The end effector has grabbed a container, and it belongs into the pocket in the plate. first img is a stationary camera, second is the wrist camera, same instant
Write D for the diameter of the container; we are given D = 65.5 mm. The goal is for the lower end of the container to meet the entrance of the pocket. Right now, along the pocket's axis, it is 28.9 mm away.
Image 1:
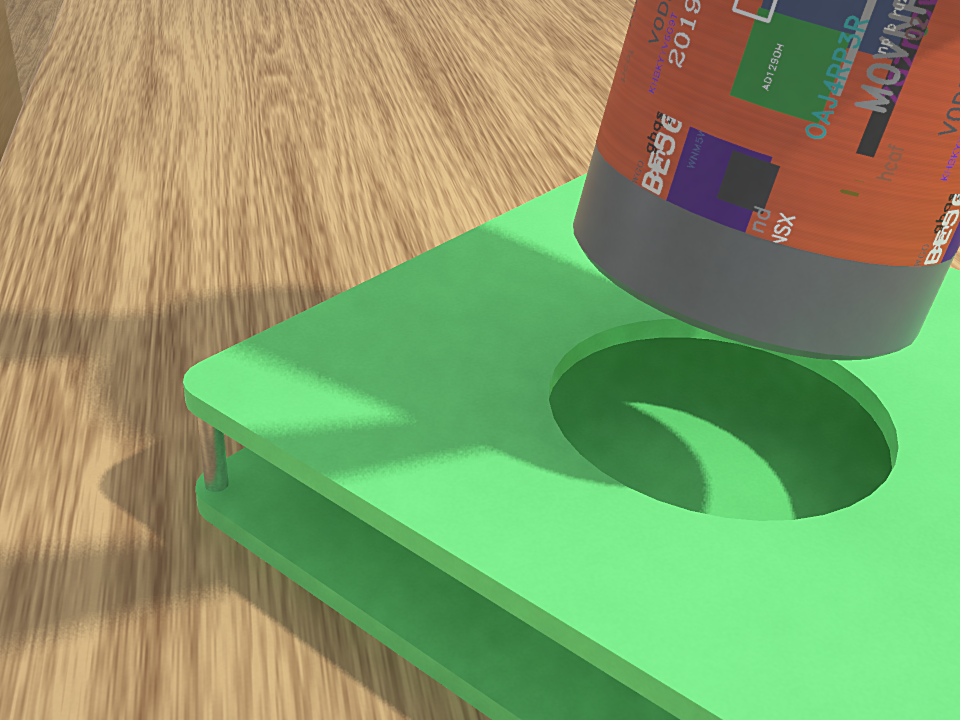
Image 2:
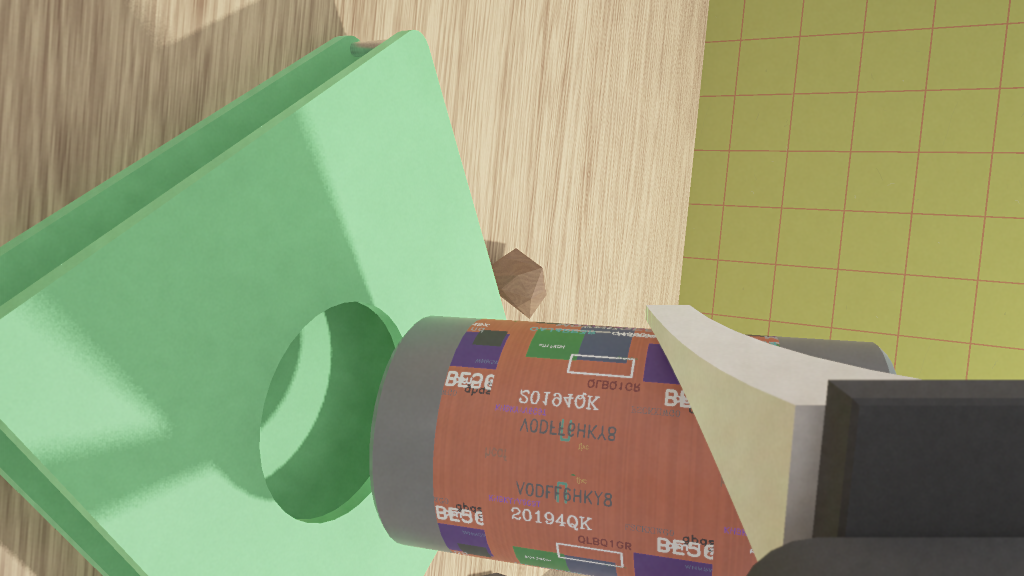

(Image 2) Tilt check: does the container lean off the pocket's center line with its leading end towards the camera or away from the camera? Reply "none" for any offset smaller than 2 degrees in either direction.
Towards
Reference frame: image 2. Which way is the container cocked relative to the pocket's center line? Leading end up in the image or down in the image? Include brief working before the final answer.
Leading end at [419, 426]
50 mm back along its center line: [587, 445]
If it were straight, that would be at [577, 462]
The difference has a component of 20.0 px up in the image
At about 3.83 px/mm, that's 20.0 / 3.83 = 5.2 mm
Its rear end leans asin(5.2 / 50) = 6° that way, so its leading end points down in the image
Answer: Down
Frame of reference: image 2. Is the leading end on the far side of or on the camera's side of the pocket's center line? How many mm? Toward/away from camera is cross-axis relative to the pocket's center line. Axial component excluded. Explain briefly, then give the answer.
Image 2: leading end at [419, 426], pocket at [345, 410]
Image 1: leading end at [739, 278], pocket at [719, 406]
Let g be the gap along the axis, d the offset away from image 2's camera, and s the offset downward in image 2
s ≈ -0.4 mm
In image 2 it looks 21.8 mm out along the axis: 0.78 g + 0.62 d = 21.8
In image 1 it looks -1.4 mm across the axis (right is positive): 0.97 d + 0.23 s = -1.4
Solving: g = 29.0 mm, d = -1.3 mm
Answer: 1.3 mm to the camera's side
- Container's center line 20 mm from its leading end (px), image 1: [776, 177]
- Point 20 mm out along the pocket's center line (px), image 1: [738, 320]
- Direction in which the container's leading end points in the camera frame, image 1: [-0.22, 0.87, 0.45]
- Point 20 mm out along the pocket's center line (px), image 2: [397, 422]
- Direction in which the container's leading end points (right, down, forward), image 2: [-0.96, -0.04, 0.28]
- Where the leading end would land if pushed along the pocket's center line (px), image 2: [343, 409]
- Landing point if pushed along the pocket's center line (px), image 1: [713, 404]
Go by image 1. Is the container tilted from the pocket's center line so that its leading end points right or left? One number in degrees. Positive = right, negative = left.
-8
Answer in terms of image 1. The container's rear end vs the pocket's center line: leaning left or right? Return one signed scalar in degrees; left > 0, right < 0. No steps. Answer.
-8
